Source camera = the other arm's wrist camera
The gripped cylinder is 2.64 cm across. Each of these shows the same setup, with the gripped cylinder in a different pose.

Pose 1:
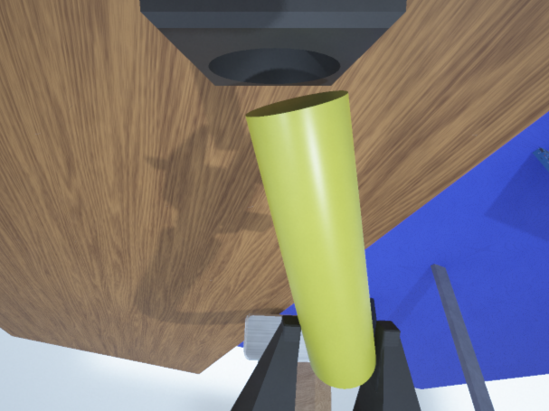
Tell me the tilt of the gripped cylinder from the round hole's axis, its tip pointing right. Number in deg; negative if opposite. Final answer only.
-12
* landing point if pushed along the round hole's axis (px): [295, 73]

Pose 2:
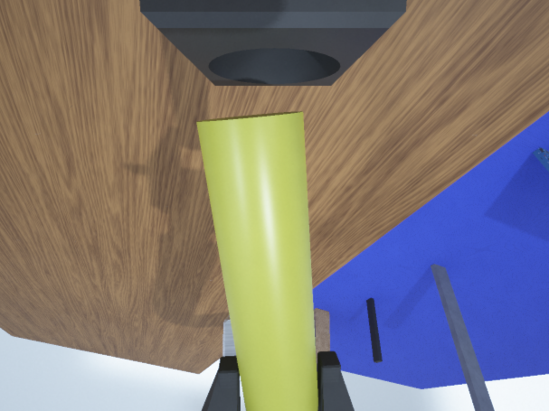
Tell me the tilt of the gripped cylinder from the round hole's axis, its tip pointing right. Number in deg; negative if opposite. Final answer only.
-5
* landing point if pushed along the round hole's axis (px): [249, 71]

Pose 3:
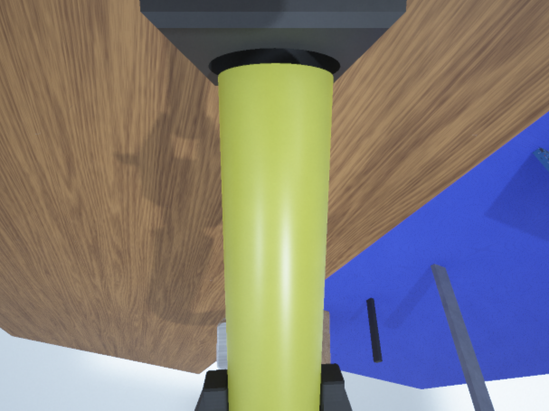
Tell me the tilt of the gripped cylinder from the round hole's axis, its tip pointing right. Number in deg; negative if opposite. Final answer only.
0
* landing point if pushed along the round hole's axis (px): [275, 67]

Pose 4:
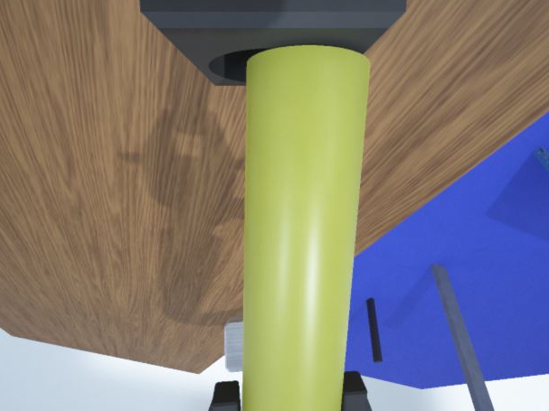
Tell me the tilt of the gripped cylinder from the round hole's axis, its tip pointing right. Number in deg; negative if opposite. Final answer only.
2
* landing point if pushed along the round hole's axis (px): [307, 63]

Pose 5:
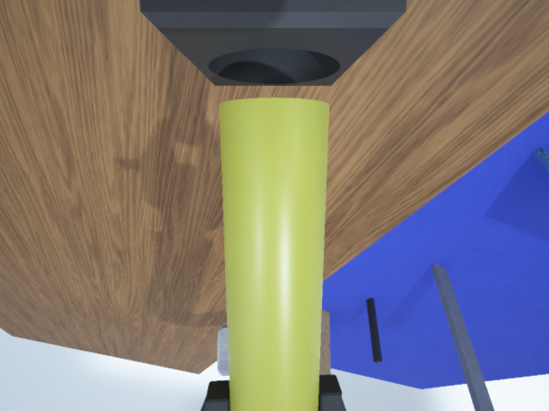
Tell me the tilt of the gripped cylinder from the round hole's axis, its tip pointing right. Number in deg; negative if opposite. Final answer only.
0
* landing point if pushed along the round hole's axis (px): [274, 70]

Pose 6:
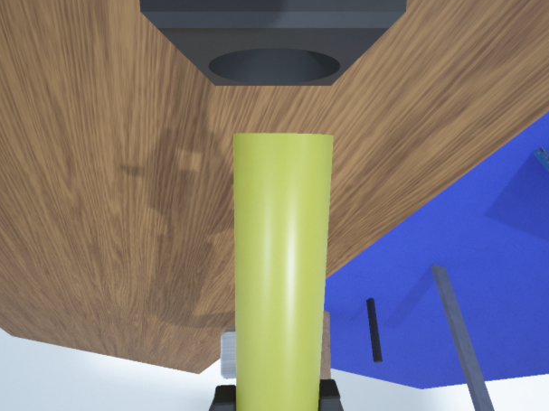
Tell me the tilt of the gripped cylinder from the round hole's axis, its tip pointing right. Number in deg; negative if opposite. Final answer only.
1
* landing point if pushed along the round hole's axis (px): [283, 75]

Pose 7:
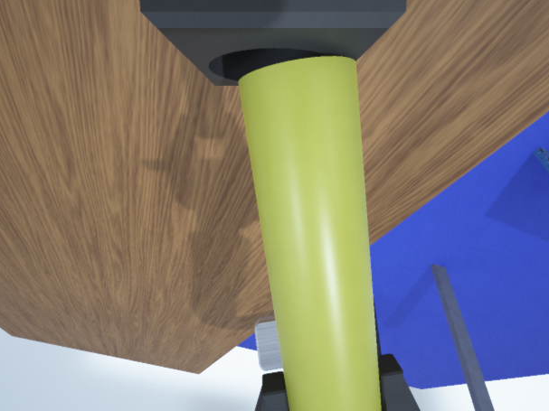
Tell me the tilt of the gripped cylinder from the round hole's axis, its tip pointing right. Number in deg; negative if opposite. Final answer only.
-8
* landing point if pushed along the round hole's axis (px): [295, 66]

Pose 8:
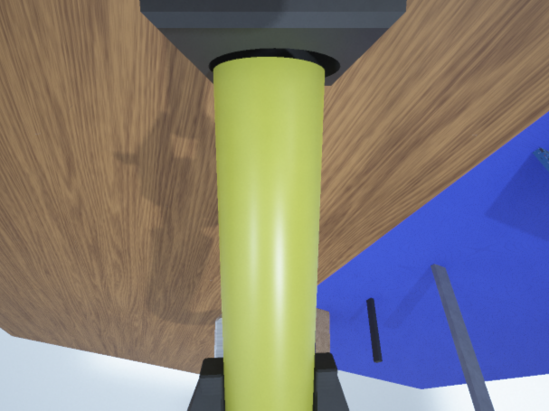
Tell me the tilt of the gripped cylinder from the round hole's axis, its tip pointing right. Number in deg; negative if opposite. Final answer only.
0
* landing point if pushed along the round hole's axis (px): [269, 70]
